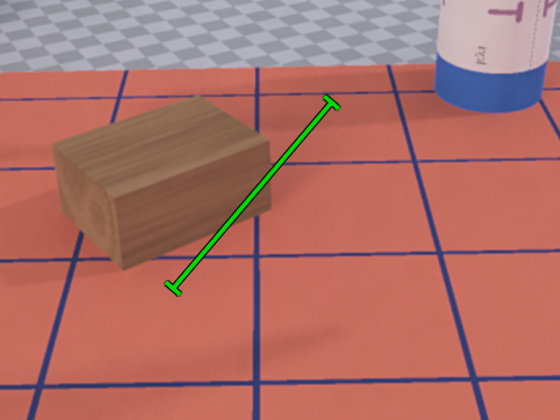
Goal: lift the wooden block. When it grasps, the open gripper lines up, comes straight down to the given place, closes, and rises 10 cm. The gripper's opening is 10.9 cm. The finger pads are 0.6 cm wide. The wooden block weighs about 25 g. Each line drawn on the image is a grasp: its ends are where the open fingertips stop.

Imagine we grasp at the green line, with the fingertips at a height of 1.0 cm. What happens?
It slips out as the fingers close.
